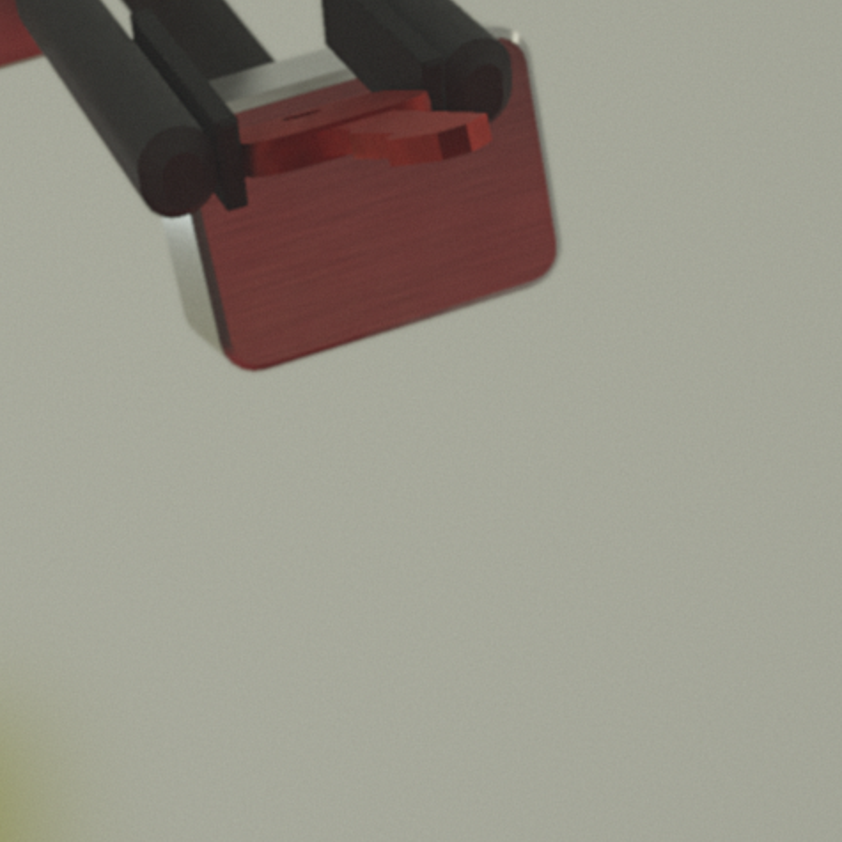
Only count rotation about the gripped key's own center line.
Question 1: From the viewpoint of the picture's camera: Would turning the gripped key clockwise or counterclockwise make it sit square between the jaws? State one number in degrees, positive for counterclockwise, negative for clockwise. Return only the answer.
0.0
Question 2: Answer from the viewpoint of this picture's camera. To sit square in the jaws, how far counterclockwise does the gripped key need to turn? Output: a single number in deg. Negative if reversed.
0.0
